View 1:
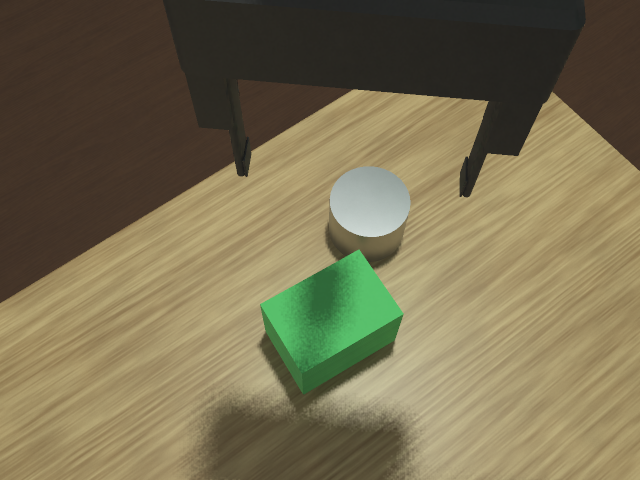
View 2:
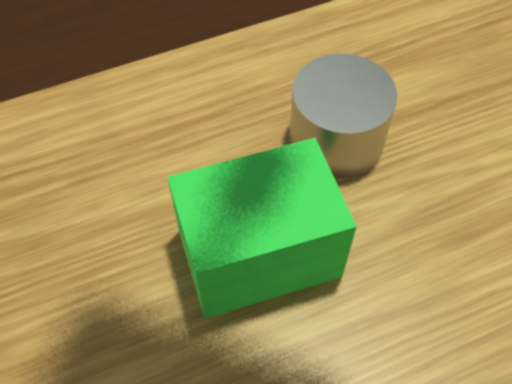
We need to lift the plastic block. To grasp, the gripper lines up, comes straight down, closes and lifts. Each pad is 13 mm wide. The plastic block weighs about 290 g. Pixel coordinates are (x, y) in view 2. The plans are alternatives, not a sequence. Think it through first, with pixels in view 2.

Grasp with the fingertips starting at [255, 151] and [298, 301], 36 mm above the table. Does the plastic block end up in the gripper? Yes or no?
Way in: clear.
The fingers overlap it by 26 mm from their tips.
Width at the pads: 60 mm
Once gripped, the pads press on it about 5° from head-on.
Weight: about 290 g
Center of mass: [259, 229], 10 mm horizontally from the middle of where it's gripped
The pads can hold that.
Answer: Yes

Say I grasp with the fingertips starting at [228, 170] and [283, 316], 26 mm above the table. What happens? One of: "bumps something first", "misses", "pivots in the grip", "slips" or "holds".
Way in: clear.
The fingers overlap it by 36 mm from their tips.
Width at the pads: 59 mm
Once gripped, the pads press on it head-on.
Weight: about 290 g
Center of mass: [259, 229], 4 mm horizontally from the middle of where it's gripped
The pads can hold that.
Answer: holds

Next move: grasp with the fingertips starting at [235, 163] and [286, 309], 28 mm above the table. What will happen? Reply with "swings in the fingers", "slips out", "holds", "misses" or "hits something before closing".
Way in: clear.
The fingers overlap it by 34 mm from their tips.
Width at the pads: 59 mm
Once gripped, the pads press on it head-on.
Weight: about 290 g
Center of mass: [259, 229], 2 mm horizontally from the middle of where it's gripped
The pads can hold that.
Answer: holds

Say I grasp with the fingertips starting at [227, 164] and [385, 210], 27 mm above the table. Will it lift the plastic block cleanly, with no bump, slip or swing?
Way in: clear.
The fingers overlap it by 35 mm from their tips.
They meet a corner or a slope.
That's too steep for friction to hold.
Answer: No.

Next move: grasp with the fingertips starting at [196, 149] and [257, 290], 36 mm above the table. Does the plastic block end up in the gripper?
Way in: clear.
The fingers overlap it by 26 mm from their tips.
Width at the pads: 61 mm
Once gripped, the pads press on it about 5° from head-on.
Weight: about 290 g
Center of mass: [259, 229], 16 mm horizontally from the middle of where it's gripped
The pads can hold that.
Answer: Yes.

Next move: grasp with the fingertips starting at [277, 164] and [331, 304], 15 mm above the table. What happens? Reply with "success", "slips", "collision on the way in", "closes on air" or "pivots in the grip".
Way in: clear.
The fingers overlap it by 47 mm from their tips.
Width at the pads: 59 mm
Once gripped, the pads press on it head-on.
Weight: about 290 g
Center of mass: [259, 229], 28 mm horizontally from the middle of where it's gripped
The pads can hold that.
Answer: success
